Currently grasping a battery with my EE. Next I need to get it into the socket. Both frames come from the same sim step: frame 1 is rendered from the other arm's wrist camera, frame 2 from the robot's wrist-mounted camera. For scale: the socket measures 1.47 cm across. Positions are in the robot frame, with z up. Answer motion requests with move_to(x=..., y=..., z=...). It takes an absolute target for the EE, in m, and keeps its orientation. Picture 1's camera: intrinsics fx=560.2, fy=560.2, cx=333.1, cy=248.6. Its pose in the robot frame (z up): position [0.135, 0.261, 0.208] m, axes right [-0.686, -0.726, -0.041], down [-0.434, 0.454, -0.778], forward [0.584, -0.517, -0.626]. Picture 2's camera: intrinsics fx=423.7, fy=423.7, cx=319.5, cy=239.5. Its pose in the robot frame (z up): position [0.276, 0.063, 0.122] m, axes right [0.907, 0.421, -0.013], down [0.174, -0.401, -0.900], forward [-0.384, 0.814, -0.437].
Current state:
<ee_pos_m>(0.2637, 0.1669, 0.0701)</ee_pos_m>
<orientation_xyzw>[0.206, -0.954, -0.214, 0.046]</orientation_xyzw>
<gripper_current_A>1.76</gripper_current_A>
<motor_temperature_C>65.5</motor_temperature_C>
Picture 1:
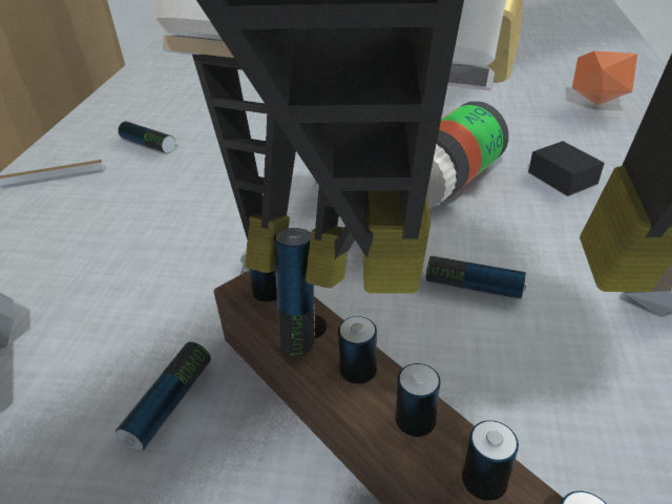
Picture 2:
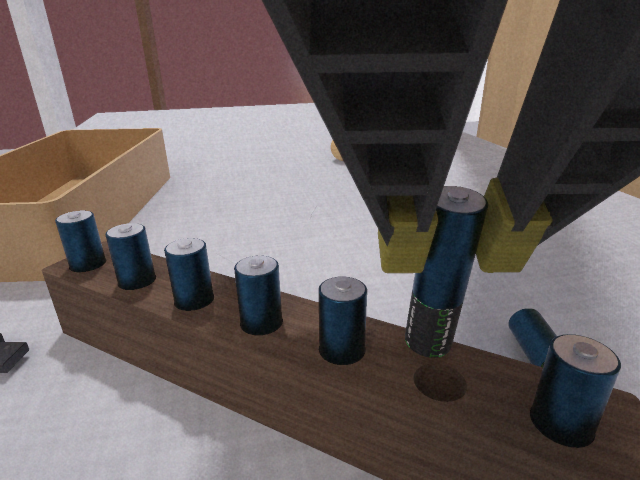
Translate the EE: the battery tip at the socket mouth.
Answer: move_to(x=0.2700, y=0.1547, z=0.0665)
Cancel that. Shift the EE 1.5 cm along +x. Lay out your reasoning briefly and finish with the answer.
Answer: Now at (0.2637, 0.1669, 0.0701)
Move by (0.0150, 0.0000, 0.0000)
x: 0.2637 + 0.0150 = 0.2787
y: 0.1669 + 0.0000 = 0.1669
z: 0.0701 + 0.0000 = 0.0701
Answer: move_to(x=0.2787, y=0.1669, z=0.0701)
